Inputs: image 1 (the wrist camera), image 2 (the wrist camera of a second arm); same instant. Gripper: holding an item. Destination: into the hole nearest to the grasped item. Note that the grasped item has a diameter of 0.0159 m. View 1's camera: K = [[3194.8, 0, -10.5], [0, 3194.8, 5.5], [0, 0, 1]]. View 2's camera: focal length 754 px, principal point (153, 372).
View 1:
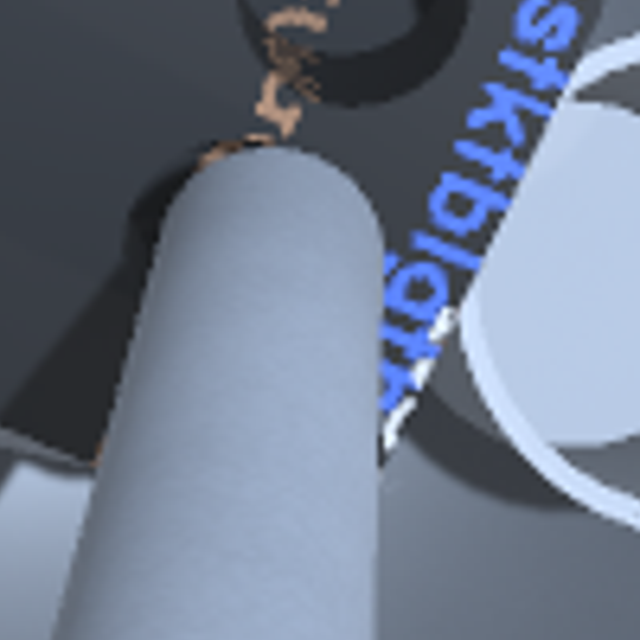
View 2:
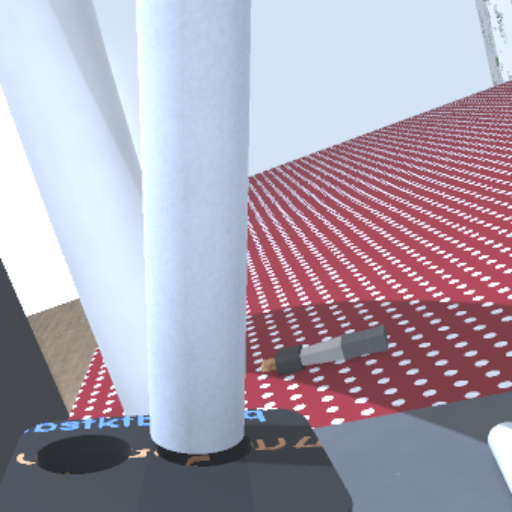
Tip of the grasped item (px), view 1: (271, 256)
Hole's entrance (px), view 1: (236, 249)
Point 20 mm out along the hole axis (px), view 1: (242, 334)
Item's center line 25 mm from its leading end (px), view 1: (254, 367)
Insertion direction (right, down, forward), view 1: [0.06, -0.20, 0.98]
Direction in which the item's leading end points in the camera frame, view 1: [0.13, -0.21, 0.97]
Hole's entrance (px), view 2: (204, 445)
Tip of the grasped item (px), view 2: (197, 432)
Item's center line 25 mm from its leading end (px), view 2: (195, 289)
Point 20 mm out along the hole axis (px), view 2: (199, 330)
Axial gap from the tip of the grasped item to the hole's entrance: 2 mm
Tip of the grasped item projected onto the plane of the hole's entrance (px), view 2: (197, 441)
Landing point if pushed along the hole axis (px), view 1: (270, 249)
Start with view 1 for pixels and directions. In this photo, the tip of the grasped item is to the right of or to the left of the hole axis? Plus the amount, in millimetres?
2 mm right
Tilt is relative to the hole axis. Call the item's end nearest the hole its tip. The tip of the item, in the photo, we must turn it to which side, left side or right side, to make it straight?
left
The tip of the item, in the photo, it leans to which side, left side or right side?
right
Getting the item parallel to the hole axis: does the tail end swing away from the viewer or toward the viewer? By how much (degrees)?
0°
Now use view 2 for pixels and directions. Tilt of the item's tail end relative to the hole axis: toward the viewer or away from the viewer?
Toward
